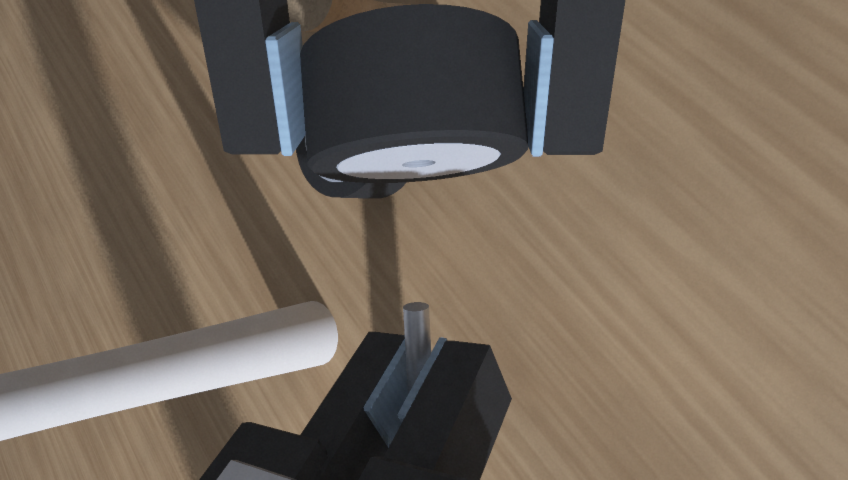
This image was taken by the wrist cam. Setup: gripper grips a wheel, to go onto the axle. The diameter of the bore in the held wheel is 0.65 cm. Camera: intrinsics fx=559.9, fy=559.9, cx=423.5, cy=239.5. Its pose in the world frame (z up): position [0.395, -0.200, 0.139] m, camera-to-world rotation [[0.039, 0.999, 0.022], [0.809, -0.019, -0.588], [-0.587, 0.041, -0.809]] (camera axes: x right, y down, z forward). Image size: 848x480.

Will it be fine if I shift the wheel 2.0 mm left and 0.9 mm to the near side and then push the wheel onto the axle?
No. Swing the wheel's rear end 17° to the near side, pivoting on its leading end. Then make that move, and slide it straight on.

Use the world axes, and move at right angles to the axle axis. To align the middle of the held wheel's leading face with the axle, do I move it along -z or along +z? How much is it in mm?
+z, 1.8 mm

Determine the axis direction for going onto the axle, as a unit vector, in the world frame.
[0.98, -0.12, -0.18]

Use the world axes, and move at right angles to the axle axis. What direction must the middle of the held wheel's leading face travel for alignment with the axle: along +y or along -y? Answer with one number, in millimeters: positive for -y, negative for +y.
1.1

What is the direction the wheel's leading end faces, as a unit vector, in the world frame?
[1.00, 0.08, 0.04]

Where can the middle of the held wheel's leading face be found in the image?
(418, 163)

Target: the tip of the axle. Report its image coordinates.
(416, 306)

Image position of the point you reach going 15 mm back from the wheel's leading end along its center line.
(412, 86)

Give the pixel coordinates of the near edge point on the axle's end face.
(416, 311)

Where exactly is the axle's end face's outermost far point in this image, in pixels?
(415, 302)

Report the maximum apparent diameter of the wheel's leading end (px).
221 px

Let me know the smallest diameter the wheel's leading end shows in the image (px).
45 px

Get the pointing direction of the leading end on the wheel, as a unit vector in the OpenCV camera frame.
[0.08, 0.99, -0.06]

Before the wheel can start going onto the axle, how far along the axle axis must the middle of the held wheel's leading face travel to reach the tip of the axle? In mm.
28.4 mm

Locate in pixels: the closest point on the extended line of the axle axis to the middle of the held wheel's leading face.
(408, 164)

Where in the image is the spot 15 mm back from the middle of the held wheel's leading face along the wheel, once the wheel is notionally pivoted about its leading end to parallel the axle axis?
(414, 82)

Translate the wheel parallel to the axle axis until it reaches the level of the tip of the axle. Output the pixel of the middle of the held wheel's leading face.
(425, 304)
